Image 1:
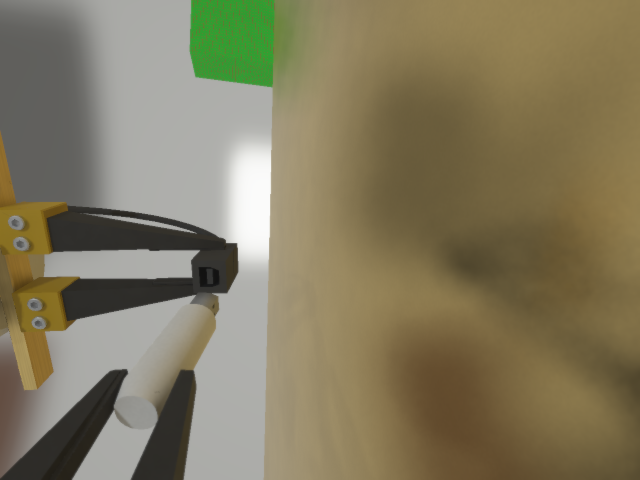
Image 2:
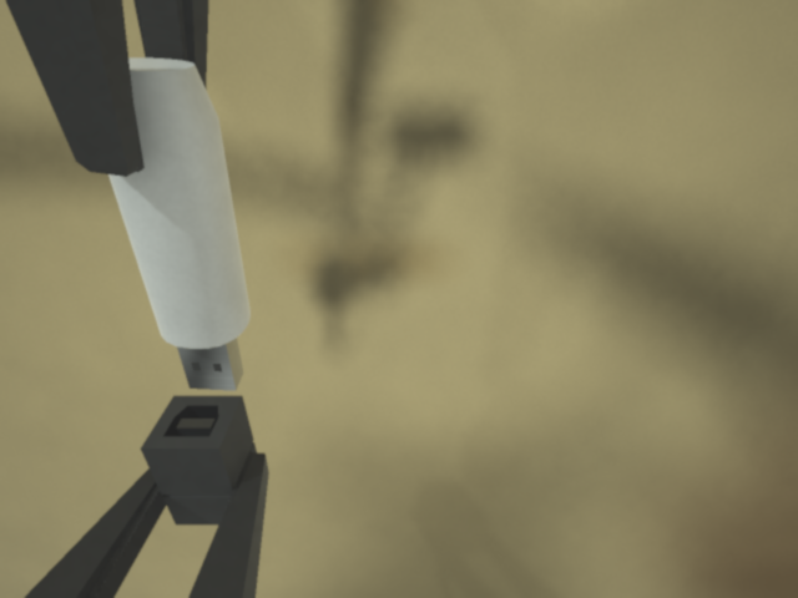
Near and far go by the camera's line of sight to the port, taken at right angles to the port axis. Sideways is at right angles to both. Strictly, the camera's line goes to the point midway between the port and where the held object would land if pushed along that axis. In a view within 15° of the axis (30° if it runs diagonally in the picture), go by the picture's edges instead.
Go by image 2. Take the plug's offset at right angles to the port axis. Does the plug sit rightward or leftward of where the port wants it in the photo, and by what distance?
Rightward, 6.2 mm

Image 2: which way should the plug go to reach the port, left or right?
left

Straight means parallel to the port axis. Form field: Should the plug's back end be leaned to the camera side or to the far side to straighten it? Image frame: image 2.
The back end should be leaned 5° to the far side.

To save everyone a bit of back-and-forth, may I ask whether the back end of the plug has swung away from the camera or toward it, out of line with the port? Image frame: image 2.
Toward
